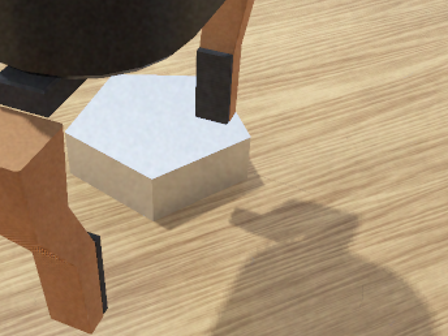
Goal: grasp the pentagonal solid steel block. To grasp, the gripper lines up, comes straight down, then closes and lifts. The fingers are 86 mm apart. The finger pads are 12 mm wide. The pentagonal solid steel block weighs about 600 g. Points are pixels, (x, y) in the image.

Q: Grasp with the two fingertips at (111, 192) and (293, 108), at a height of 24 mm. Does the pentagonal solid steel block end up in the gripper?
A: No.
